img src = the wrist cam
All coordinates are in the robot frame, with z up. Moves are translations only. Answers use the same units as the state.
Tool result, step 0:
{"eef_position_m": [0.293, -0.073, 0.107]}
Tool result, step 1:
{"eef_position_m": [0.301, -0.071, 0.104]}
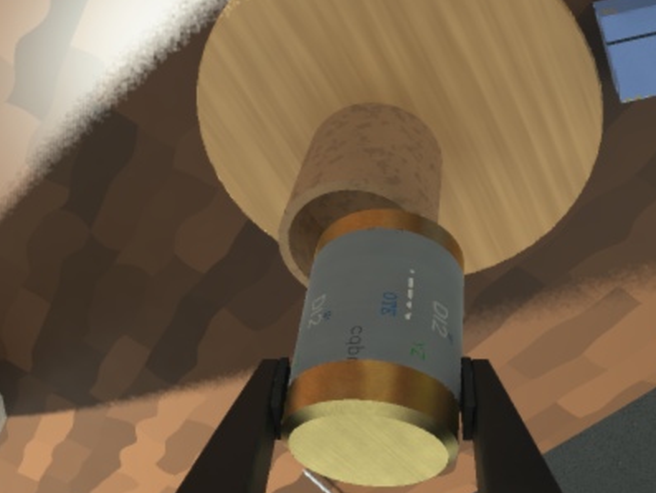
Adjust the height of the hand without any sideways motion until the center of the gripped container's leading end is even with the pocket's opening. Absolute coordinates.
[0.301, -0.071, 0.088]
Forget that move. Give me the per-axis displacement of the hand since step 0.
[0.008, 0.002, -0.003]
